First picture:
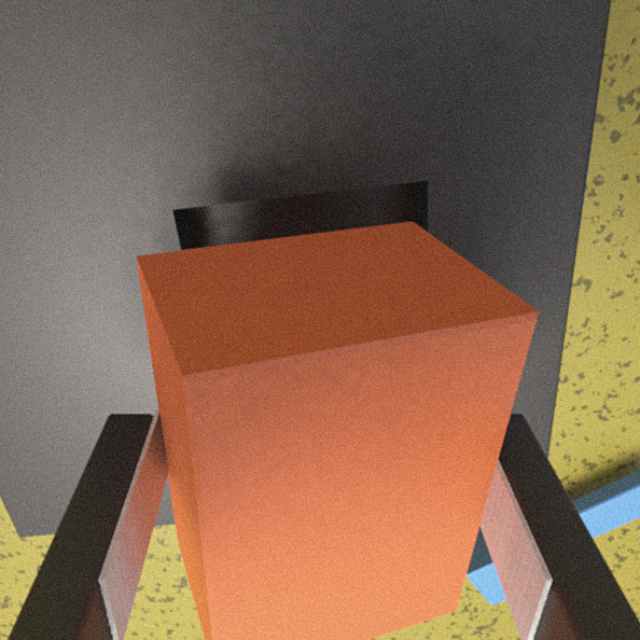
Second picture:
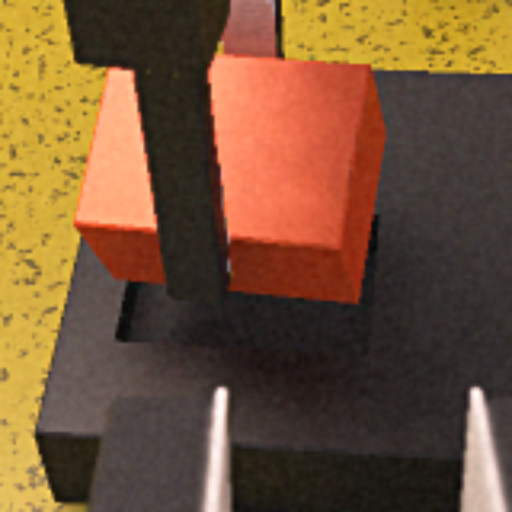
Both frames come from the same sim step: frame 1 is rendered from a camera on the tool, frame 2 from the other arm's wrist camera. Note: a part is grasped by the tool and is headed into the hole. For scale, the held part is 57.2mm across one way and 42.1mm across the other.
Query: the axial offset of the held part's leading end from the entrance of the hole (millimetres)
16.9 mm
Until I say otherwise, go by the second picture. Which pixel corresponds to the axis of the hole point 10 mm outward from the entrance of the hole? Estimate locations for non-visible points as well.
(248, 247)
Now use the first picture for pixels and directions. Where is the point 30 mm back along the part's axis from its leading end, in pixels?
(352, 517)
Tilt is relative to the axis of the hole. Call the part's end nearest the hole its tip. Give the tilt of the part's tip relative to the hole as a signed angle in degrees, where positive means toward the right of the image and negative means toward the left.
-20°
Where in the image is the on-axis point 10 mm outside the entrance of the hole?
(316, 374)
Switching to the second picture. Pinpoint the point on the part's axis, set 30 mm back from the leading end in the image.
(223, 147)
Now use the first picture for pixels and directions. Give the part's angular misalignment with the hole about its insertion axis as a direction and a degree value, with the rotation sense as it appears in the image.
clockwise 6 deg
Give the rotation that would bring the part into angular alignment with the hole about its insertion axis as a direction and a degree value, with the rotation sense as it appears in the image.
anticlockwise 6 deg
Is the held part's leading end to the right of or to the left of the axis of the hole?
Left
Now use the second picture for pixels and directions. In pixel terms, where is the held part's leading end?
(250, 207)
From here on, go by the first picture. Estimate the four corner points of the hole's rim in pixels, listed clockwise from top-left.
(172, 209), (428, 180), (426, 458), (229, 475)
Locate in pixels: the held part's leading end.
(281, 396)
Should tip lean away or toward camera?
away
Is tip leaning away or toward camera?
toward
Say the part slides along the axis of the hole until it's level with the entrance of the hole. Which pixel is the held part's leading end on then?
(282, 350)
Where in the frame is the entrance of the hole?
(314, 348)
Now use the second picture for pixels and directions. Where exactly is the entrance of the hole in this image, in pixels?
(250, 275)
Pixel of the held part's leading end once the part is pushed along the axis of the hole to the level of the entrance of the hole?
(254, 256)
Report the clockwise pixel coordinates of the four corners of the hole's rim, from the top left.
(142, 203), (379, 214), (369, 354), (113, 341)
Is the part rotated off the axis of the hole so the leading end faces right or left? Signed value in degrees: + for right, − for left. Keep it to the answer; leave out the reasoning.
+9
